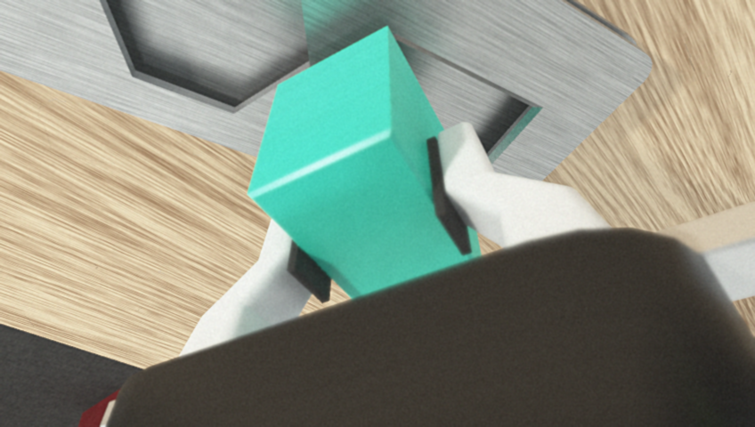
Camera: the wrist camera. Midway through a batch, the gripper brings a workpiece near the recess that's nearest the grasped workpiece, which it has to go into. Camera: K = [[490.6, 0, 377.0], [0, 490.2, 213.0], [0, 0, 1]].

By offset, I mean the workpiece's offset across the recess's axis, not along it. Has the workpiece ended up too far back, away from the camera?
No
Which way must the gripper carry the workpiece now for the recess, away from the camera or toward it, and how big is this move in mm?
Away from the camera, 13.4 mm.
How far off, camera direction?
13.4 mm too close to the camera.
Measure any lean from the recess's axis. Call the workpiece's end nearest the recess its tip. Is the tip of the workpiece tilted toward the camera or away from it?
away
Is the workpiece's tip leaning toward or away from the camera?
It's leaning away from the camera.
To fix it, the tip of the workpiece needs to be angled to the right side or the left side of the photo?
It needs to be angled to the left side.
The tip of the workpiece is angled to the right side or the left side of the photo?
It is angled to the right side.
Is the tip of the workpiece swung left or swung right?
It's swung right.
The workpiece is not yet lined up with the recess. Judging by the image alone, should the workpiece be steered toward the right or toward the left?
Toward the right
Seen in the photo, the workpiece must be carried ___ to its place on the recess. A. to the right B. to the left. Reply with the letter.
A
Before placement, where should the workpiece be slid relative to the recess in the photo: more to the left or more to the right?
It should be slid more to the right.
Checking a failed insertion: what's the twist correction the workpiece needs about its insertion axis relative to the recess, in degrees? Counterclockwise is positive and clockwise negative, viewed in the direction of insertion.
32.2°
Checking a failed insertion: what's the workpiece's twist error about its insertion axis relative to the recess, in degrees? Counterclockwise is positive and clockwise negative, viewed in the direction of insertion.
-32.2°
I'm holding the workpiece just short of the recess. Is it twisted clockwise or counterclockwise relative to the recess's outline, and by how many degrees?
Clockwise, 32.2 degrees.
